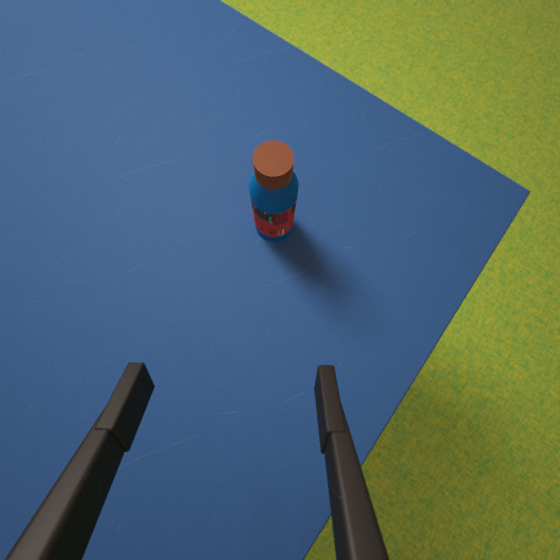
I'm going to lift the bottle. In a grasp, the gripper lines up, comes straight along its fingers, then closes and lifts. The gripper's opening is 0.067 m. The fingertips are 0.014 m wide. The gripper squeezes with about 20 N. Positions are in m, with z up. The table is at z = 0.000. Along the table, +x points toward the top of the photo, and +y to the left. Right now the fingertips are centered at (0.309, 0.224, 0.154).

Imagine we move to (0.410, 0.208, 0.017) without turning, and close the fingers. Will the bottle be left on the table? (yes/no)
yes
